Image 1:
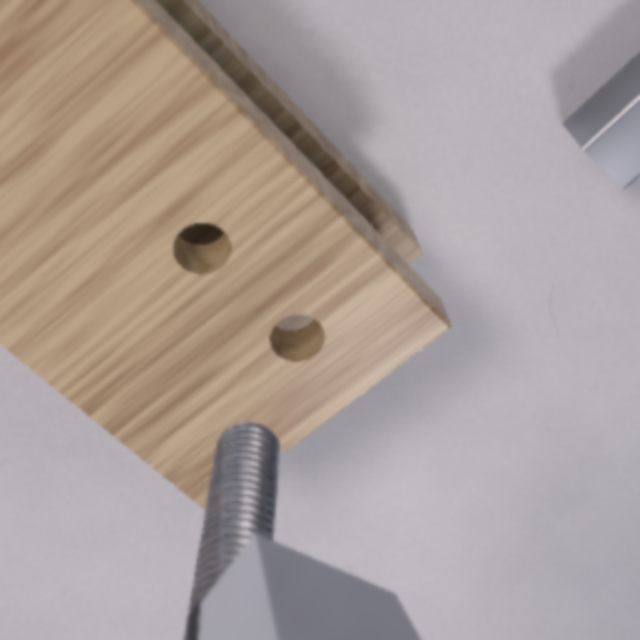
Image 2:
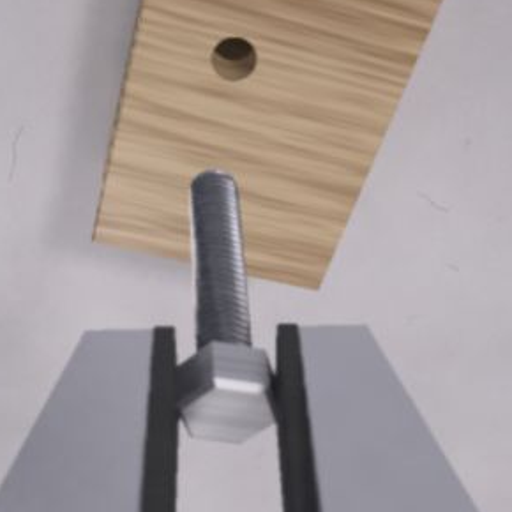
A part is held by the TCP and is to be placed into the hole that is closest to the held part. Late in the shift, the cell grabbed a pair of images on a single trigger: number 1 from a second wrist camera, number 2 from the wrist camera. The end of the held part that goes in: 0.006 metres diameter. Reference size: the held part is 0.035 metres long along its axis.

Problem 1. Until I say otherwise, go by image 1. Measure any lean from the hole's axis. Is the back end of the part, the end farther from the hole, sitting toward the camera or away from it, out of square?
Toward the camera

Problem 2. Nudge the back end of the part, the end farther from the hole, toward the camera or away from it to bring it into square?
Away from it

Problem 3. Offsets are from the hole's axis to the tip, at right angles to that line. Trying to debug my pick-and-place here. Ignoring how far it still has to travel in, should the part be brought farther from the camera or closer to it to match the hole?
Farther

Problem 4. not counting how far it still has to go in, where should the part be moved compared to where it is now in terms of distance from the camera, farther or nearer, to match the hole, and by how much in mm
farther, 1.6 mm

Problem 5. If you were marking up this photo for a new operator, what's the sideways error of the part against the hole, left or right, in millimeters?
Right, 3.6 mm

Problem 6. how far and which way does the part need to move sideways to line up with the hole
3.6 mm left

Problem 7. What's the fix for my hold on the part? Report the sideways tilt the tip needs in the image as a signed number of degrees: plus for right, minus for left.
-7°

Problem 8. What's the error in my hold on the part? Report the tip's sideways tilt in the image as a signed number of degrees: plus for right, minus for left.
7°
